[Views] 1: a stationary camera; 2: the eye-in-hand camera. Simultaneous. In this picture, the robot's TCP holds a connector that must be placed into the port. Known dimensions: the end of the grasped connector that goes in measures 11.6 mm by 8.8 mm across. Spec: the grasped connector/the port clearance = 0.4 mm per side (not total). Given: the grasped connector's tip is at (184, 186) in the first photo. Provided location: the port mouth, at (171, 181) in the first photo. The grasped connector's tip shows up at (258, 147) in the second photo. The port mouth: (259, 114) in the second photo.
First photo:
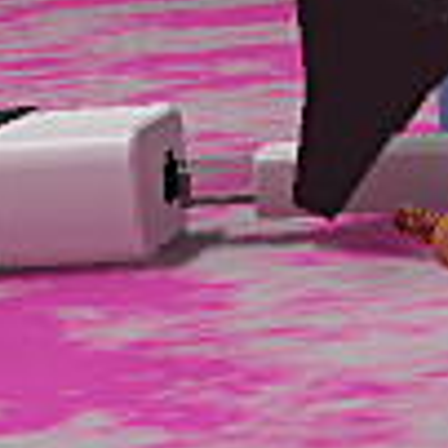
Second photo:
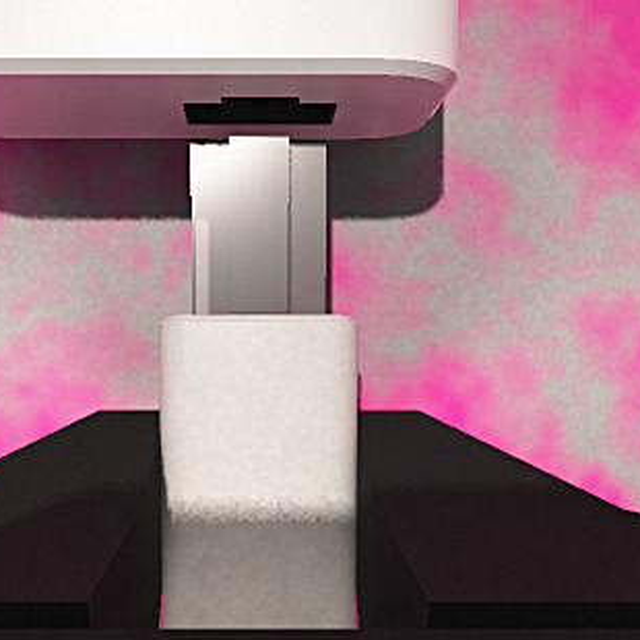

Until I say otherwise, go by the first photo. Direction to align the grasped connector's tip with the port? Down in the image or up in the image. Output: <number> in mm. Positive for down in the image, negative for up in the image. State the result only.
-1.1

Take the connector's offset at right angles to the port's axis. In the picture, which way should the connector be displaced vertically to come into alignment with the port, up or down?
Up

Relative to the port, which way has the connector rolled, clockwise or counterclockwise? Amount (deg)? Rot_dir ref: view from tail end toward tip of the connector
Counterclockwise, 0.3°
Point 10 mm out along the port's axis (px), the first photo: (222, 178)
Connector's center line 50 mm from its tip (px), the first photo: (441, 170)
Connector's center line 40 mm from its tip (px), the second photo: (258, 591)
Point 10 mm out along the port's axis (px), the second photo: (259, 230)
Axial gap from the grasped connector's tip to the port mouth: 2.6 mm
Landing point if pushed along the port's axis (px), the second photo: (258, 117)
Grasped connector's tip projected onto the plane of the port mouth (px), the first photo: (171, 187)
